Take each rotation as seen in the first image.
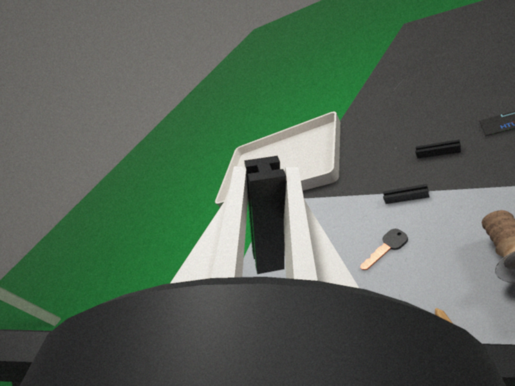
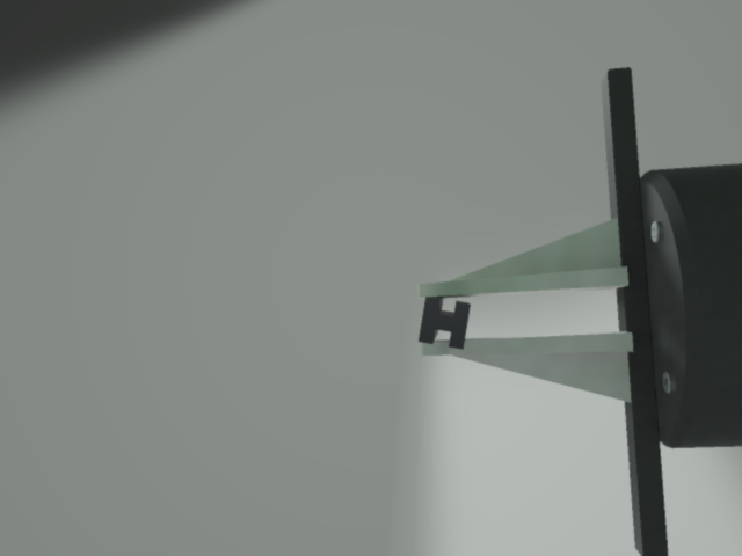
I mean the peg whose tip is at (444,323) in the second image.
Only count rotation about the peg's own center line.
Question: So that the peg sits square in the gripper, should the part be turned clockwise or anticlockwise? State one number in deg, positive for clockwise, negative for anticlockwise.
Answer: 12.5
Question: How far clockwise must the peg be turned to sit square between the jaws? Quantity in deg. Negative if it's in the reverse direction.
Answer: 12.5
